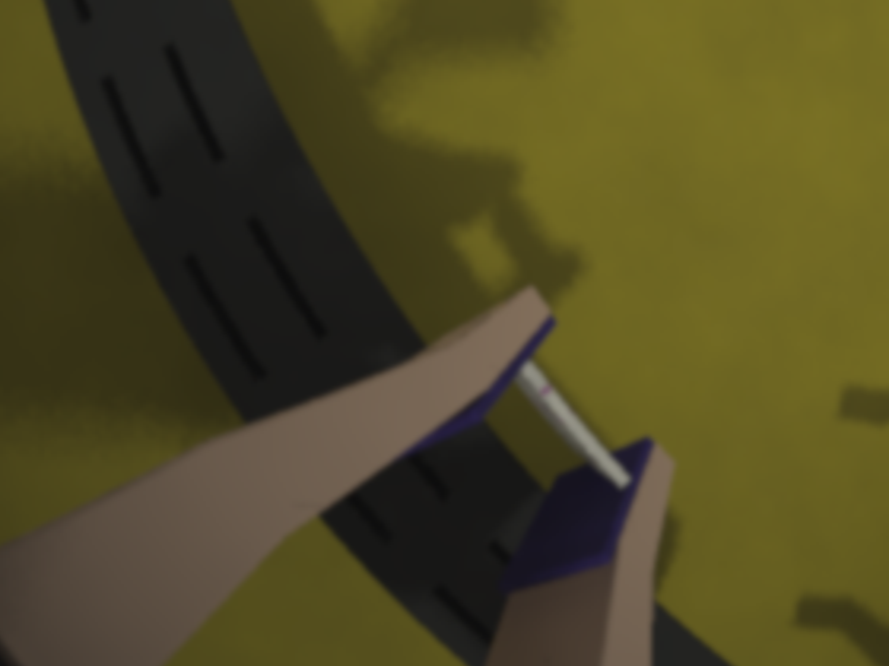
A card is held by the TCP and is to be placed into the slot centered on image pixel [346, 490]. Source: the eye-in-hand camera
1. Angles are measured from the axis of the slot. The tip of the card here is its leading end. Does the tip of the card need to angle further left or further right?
Further left
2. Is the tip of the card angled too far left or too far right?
Too far right
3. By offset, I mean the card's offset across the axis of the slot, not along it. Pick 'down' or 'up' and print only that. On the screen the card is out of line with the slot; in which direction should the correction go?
down
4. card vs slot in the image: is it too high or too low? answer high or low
high
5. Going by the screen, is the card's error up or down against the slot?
The error is up on the screen.
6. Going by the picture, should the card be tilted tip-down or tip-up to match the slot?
tip-down
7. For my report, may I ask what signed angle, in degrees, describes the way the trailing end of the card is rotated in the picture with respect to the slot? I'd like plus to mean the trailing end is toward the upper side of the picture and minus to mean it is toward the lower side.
-4°
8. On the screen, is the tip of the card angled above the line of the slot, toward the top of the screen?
Yes
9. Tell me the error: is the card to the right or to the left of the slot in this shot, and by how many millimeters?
To the right, 34.2 millimeters
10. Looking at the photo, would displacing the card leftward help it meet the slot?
Yes
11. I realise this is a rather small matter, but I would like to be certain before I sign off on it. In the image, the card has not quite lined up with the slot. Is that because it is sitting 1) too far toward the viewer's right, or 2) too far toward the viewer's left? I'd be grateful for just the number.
1
